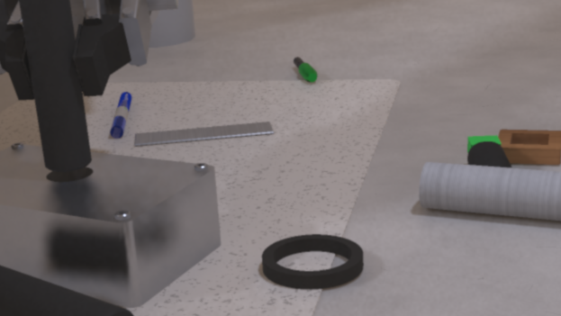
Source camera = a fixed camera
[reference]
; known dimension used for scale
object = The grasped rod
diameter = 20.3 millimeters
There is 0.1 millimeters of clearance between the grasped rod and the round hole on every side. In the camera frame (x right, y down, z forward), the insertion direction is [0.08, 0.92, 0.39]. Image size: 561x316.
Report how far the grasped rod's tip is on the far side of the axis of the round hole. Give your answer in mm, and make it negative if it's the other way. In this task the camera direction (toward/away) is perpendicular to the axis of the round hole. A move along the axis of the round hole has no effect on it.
-0.1

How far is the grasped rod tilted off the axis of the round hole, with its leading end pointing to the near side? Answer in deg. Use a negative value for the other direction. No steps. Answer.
0
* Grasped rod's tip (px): (68, 164)
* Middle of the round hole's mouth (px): (69, 174)
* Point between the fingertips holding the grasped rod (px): (54, 79)
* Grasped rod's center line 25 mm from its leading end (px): (60, 108)
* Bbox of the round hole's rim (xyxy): [46, 166, 93, 182]
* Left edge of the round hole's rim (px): (46, 177)
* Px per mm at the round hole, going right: 2.3

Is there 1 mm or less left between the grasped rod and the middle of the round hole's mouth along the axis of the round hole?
No
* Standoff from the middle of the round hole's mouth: 4.2 mm
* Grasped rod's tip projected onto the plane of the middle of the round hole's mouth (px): (70, 174)
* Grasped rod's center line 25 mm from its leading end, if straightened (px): (60, 108)
